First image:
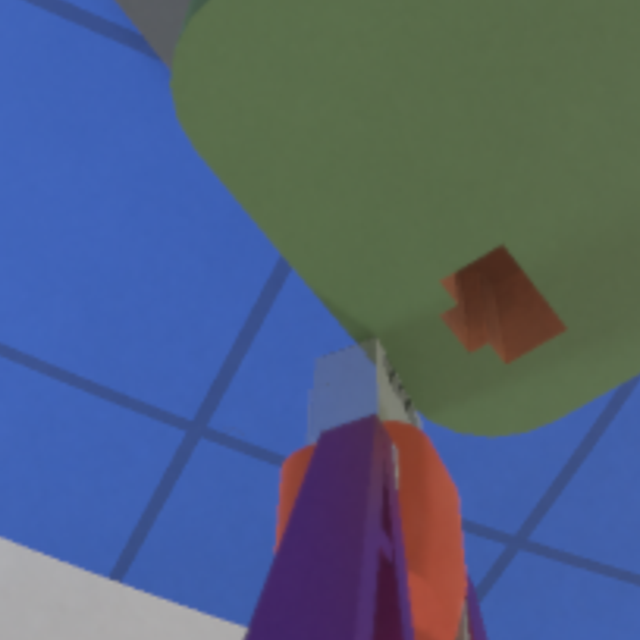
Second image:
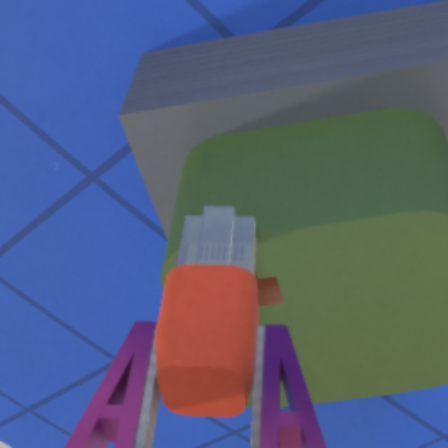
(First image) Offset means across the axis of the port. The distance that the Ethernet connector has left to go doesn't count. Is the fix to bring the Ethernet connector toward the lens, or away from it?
Toward the lens, 9 mm.

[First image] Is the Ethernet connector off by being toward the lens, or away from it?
Away from the lens, 9 mm.

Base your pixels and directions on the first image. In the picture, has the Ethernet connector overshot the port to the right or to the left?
It has overshot to the left.

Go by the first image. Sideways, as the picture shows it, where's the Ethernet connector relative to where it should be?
Too far left

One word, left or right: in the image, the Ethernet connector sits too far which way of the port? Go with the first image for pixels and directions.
left

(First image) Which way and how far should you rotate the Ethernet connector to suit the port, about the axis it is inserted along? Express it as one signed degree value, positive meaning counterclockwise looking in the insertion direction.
+11°

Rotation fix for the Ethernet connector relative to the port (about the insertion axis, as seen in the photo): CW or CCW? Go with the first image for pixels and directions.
CCW
